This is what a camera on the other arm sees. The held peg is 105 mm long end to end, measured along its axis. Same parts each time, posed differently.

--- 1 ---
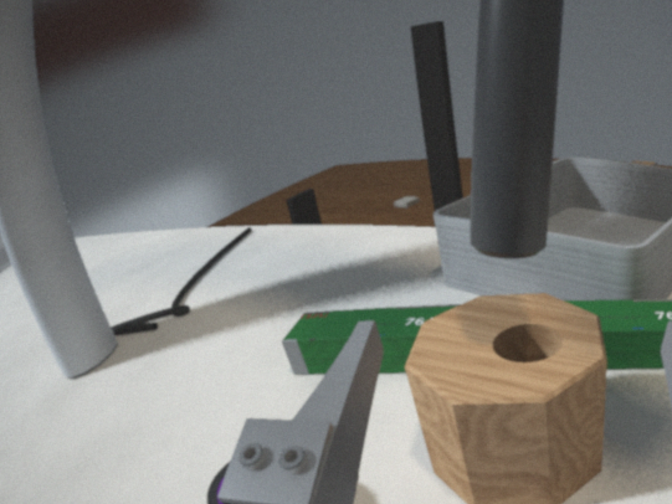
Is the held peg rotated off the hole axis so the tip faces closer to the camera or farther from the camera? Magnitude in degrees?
closer, 6°
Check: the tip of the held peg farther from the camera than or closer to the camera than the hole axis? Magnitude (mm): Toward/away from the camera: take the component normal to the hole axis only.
farther, 3.1 mm
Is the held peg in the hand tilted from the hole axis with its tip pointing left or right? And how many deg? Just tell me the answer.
left, 7°
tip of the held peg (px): [507, 249]
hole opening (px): [527, 342]

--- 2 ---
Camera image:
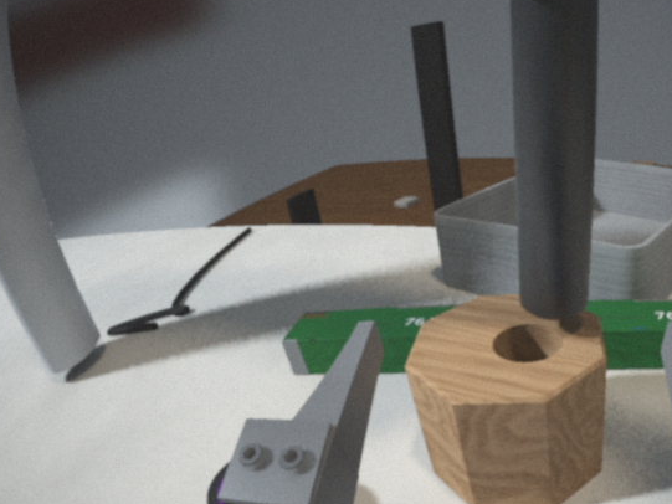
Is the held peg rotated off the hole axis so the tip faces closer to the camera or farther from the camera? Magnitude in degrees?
farther, 4°
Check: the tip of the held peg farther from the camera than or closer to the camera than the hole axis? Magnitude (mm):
farther, 9.4 mm
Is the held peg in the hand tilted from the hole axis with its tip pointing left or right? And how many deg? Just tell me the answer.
left, 3°
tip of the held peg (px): [553, 304]
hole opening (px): [527, 342]

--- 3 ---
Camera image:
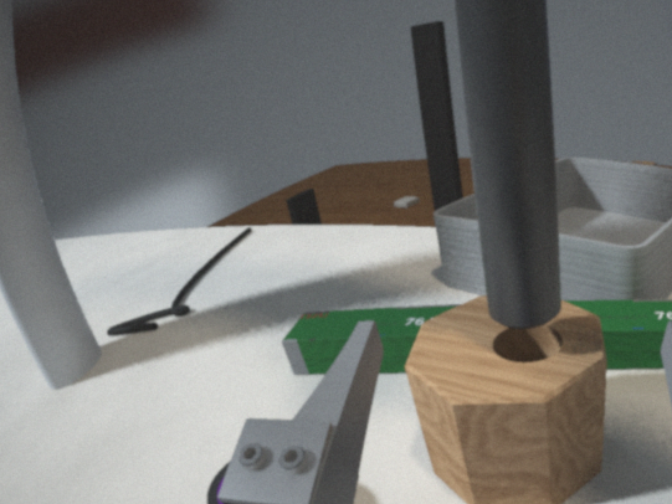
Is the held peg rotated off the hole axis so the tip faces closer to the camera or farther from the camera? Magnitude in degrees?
0°
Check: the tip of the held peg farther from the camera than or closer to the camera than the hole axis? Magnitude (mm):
0.0 mm
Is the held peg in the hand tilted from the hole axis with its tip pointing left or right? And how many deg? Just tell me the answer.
0°
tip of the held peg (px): [525, 313]
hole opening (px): [527, 342]
